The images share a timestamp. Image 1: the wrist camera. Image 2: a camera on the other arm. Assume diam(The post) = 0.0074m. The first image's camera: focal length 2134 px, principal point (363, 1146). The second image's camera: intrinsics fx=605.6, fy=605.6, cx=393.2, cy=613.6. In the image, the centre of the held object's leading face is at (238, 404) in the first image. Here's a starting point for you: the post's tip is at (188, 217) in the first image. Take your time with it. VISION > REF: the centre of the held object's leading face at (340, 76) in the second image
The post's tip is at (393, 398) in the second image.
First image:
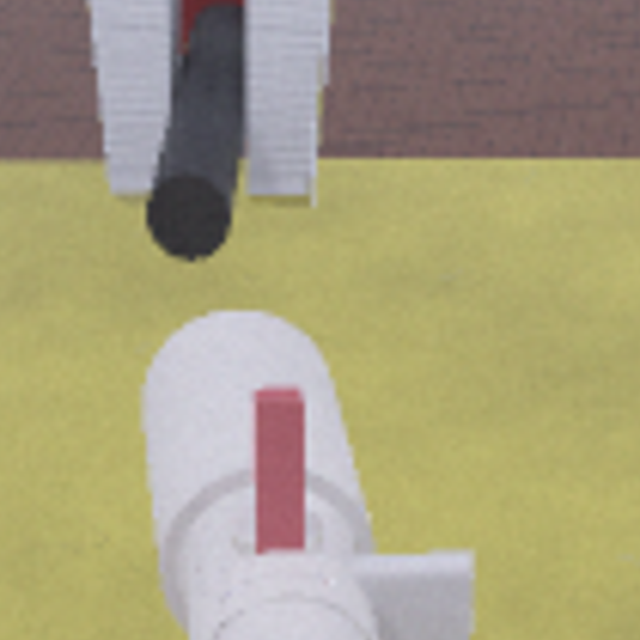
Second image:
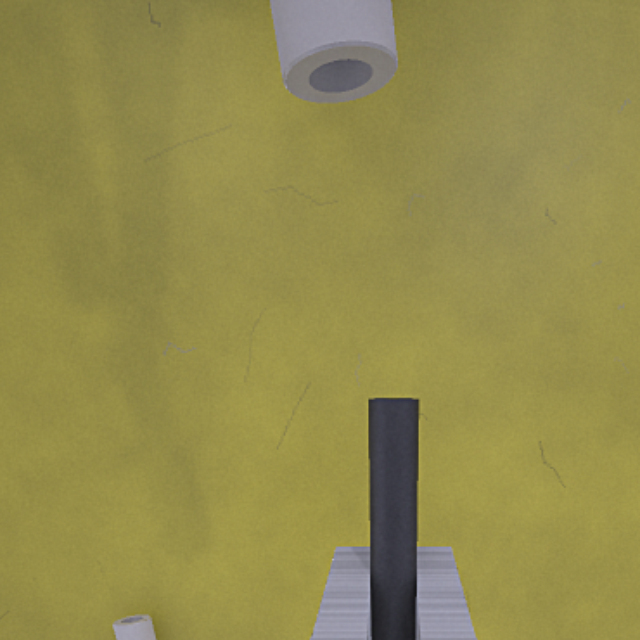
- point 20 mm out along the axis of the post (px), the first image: (169, 308)
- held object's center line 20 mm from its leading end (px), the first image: (262, 532)
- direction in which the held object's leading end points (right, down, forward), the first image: [-0.12, -0.68, 0.72]
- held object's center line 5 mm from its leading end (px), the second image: (333, 25)
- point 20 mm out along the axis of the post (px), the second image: (393, 237)
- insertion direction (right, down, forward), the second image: [0.00, 0.94, 0.35]
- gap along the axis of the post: 37.1 mm
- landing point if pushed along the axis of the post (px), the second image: (348, 398)
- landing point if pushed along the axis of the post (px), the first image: (263, 222)
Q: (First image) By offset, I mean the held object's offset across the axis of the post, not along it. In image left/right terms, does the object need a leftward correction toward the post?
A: Yes
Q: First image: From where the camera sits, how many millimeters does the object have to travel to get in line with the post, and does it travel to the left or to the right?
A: 6.4 mm, to the left
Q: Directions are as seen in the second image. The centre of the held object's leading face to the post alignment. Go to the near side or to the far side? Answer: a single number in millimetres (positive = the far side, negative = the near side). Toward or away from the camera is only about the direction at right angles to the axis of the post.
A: -0.5
